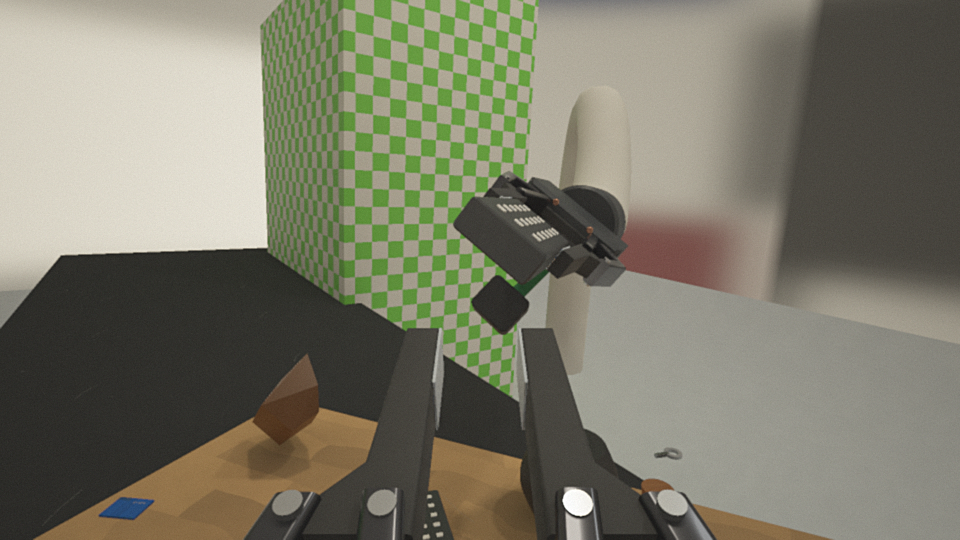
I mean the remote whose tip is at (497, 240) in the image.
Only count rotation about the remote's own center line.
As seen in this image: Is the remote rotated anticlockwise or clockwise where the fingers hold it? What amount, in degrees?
0°
